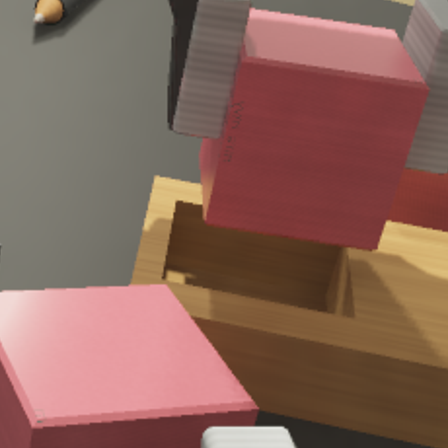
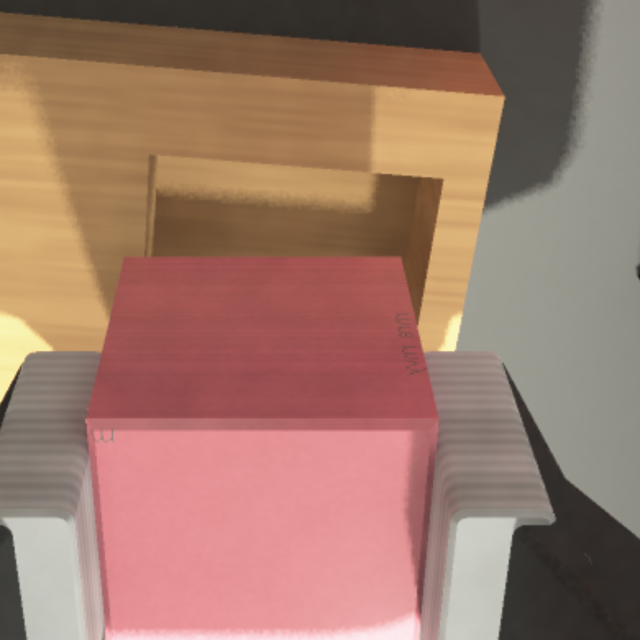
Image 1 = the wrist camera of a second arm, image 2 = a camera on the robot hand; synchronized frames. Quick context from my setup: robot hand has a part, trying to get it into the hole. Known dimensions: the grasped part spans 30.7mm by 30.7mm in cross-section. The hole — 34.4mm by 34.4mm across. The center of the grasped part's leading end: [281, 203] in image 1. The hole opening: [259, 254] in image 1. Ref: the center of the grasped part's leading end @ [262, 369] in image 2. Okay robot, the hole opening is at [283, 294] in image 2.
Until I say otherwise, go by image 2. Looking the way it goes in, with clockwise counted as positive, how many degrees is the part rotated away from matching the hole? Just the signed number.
-5.0
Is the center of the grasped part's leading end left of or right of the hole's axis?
Left
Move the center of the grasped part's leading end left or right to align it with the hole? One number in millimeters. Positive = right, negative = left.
3
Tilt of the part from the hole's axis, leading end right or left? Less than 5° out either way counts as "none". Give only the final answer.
none
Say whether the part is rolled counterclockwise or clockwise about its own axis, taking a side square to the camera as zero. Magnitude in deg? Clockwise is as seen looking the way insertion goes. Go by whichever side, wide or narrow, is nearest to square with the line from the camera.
0.0°
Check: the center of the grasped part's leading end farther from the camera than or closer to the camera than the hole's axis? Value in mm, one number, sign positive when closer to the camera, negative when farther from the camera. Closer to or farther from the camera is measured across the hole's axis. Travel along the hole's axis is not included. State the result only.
-5
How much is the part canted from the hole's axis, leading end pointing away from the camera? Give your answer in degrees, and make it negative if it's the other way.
-0.4
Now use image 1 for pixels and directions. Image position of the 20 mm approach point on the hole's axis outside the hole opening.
[285, 158]
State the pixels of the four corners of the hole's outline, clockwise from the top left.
[176, 199], [345, 232], [355, 318], [161, 279]
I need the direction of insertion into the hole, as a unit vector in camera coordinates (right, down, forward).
[-0.12, 0.84, 0.53]
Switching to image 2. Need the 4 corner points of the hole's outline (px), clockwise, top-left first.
[149, 154], [443, 178], [401, 419], [138, 399]
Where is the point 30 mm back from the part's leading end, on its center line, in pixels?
[262, 548]
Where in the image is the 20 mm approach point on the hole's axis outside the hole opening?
[285, 387]
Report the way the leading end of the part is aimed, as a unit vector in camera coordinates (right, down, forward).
[0.00, -0.46, 0.89]
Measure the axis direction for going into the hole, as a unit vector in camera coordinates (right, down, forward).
[0.00, -0.46, 0.89]
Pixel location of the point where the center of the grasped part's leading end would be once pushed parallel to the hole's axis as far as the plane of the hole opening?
[262, 329]
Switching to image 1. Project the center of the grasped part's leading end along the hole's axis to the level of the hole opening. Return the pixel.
[270, 244]
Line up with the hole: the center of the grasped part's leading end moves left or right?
Left
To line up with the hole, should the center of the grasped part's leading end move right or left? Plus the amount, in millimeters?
Left, 2 mm
